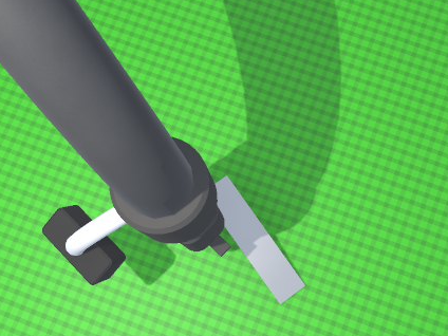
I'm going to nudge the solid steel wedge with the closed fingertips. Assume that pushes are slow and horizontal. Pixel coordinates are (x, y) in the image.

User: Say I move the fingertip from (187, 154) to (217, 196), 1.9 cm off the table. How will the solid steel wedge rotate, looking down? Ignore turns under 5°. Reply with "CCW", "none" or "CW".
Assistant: none

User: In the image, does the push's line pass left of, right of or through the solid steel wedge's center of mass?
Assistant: Through it

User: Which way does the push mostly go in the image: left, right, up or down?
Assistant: down
